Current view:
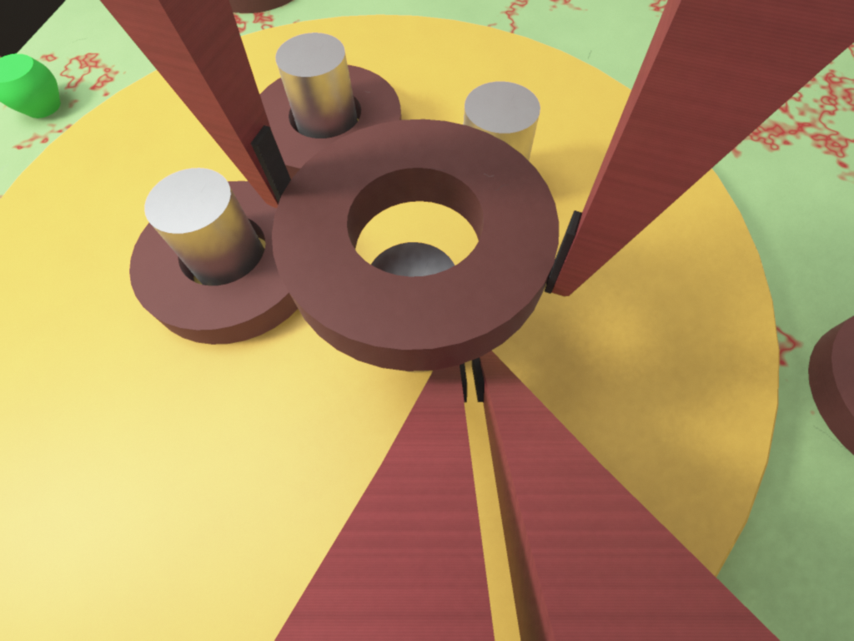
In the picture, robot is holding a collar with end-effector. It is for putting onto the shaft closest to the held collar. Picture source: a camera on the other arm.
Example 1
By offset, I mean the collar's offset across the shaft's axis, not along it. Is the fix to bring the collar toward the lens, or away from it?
Away from the lens, 1.0 mm.
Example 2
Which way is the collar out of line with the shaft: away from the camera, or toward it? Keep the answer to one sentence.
It is out of line toward the camera.
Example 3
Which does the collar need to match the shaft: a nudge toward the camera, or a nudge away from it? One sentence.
It needs a nudge away from the camera.
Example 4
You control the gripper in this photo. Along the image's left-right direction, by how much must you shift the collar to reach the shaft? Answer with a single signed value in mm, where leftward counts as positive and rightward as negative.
+2.0 mm
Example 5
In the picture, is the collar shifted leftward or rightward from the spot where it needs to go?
It's shifted rightward.
